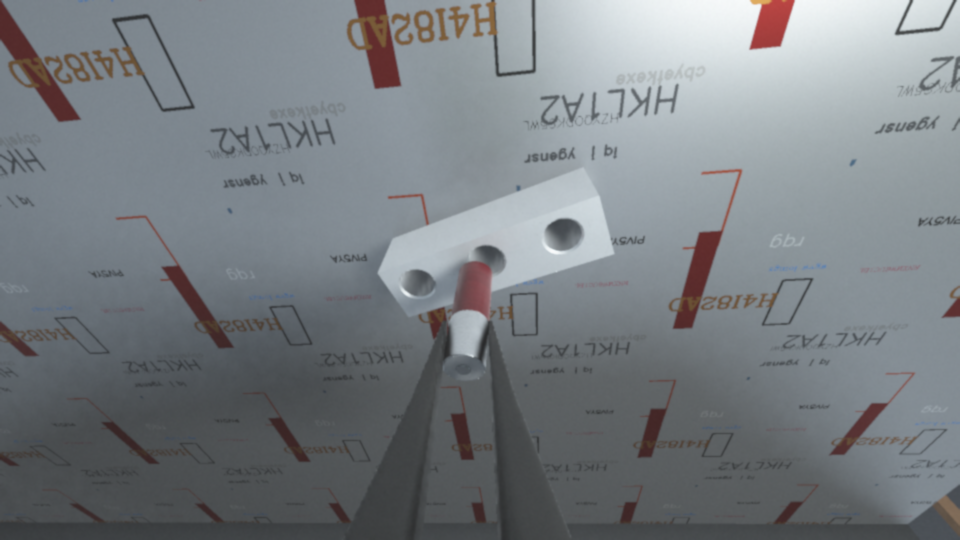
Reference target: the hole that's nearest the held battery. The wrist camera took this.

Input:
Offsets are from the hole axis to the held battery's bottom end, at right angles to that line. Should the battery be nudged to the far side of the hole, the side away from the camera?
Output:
No
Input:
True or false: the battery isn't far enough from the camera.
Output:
False
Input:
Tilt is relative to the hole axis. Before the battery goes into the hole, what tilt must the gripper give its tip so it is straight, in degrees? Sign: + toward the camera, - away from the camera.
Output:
-4°
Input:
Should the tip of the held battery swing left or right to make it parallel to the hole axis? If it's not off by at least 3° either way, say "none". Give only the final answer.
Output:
none
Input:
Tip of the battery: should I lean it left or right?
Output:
Left.
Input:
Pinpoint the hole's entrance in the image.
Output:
(486, 261)
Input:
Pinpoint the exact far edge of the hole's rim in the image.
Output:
(485, 276)
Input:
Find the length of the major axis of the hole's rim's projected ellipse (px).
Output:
36 px
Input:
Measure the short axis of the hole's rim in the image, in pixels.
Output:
30 px
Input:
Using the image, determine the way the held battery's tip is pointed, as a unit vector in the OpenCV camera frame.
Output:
[0.08, -0.62, 0.78]
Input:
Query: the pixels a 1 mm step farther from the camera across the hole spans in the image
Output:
1.3
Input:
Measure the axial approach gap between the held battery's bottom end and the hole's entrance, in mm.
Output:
4.5 mm
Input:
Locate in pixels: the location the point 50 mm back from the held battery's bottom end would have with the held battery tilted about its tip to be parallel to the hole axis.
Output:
(471, 331)
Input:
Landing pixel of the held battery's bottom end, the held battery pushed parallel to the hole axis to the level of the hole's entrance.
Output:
(476, 269)
